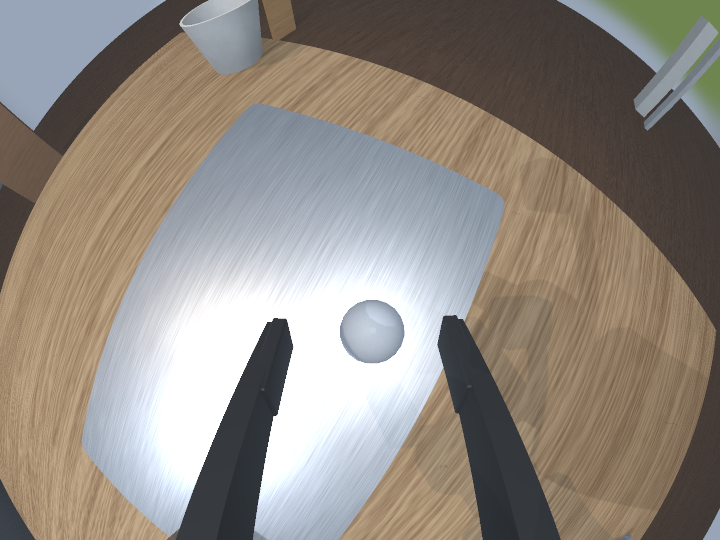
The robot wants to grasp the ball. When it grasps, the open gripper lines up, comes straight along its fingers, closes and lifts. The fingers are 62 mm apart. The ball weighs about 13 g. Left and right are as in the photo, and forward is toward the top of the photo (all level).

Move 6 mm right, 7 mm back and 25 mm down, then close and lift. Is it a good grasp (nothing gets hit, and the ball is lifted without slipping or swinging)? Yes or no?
No

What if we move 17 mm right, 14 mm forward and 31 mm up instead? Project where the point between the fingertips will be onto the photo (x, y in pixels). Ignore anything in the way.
(421, 285)
